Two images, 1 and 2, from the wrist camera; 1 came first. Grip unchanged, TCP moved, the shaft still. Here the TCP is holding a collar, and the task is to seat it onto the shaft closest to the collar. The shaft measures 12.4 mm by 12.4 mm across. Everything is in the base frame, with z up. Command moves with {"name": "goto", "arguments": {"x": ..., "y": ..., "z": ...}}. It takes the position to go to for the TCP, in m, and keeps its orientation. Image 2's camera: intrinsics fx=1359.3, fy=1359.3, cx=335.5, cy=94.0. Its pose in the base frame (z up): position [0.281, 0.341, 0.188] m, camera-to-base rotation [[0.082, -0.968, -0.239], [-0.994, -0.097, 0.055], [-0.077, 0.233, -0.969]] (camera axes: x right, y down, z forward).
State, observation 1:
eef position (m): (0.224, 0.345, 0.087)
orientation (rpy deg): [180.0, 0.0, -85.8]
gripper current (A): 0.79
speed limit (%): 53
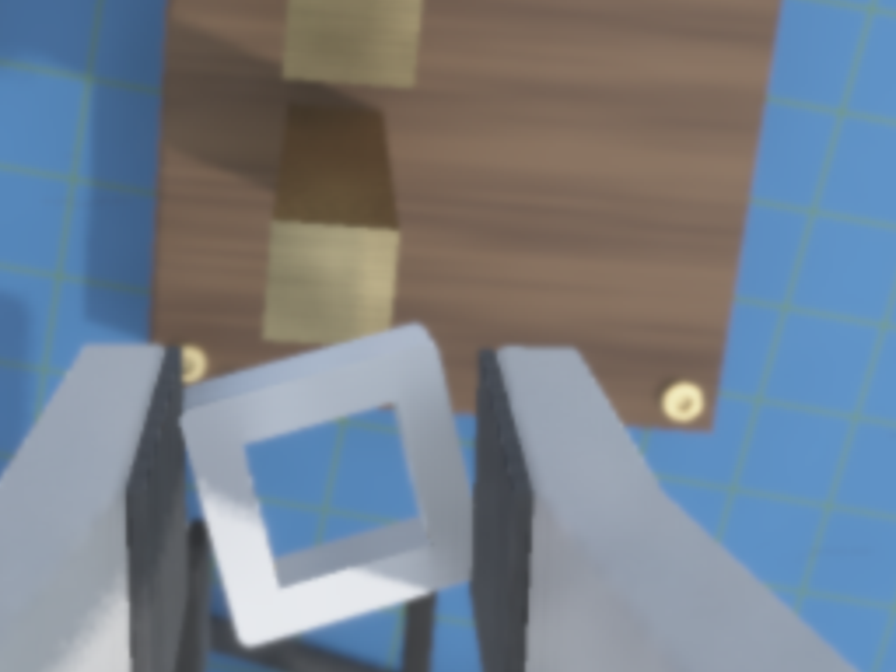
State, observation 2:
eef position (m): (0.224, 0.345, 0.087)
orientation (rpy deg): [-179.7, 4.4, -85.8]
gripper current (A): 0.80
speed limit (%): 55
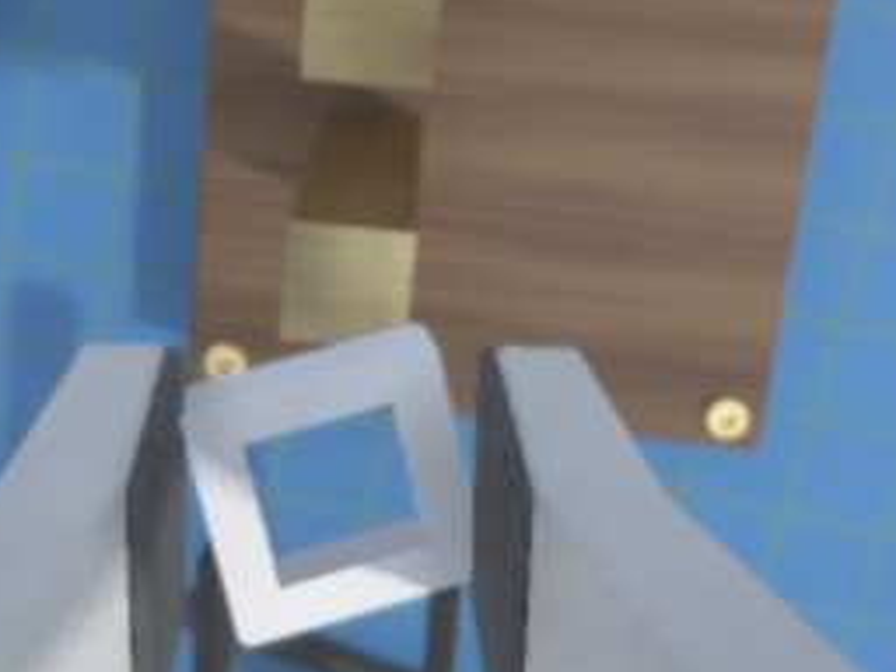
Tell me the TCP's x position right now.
0.224 m

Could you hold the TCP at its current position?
{"name": "goto", "arguments": {"x": 0.224, "y": 0.345, "z": 0.087}}
